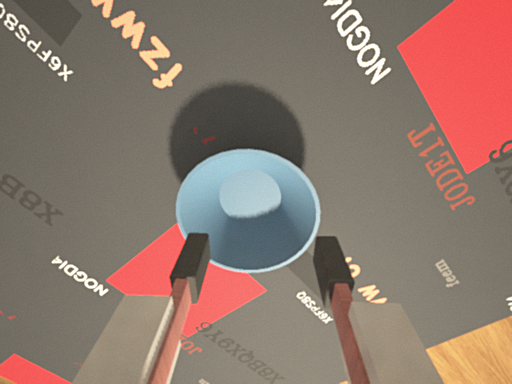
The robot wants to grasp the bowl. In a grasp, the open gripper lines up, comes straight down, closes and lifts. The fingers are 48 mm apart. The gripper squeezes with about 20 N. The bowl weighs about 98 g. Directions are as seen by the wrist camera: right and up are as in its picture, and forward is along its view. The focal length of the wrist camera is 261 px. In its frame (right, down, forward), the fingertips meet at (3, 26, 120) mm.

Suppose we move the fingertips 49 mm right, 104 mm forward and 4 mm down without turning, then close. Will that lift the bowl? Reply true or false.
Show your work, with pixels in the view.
Open fingertips: (287, 226) and (343, 227)
Their height above the table: 48 mm
Way in: clear.
Between the pads: nothing. They close 5 mm short of it.
Answer: false

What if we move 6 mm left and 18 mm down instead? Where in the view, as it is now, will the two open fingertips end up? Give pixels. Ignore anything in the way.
(196, 284) and (300, 287)
